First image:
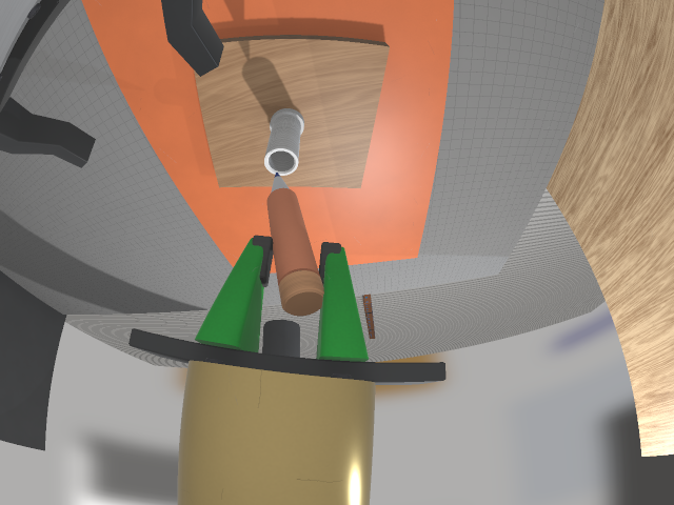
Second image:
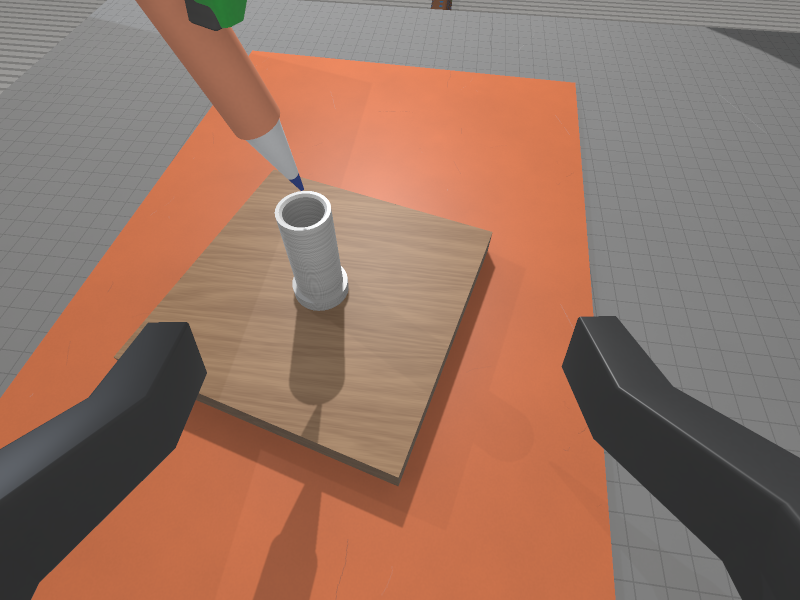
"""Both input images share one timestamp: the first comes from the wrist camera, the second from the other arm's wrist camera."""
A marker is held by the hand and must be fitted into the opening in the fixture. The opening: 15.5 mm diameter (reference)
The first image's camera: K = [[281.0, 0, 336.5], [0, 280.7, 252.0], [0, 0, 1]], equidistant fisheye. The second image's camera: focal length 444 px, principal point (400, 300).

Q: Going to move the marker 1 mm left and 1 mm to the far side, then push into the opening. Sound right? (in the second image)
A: No. Swing the marker's back end 16° right and 3° to the far side, pivoting on its leading end. Then make that move, and slide it straight in.
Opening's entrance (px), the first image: (281, 162)
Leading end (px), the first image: (276, 173)
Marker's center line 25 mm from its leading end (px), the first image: (281, 196)
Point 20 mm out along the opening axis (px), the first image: (278, 184)
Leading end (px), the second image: (302, 189)
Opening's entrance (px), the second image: (303, 210)
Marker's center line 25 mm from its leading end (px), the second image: (265, 133)
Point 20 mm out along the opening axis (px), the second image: (292, 164)
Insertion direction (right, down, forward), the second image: [0.00, 0.56, 0.83]
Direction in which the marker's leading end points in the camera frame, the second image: [0.24, 0.44, 0.86]
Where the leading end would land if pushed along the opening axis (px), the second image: (307, 210)
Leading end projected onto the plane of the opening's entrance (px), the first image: (278, 162)
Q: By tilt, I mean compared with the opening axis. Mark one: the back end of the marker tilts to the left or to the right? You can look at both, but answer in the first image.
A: right
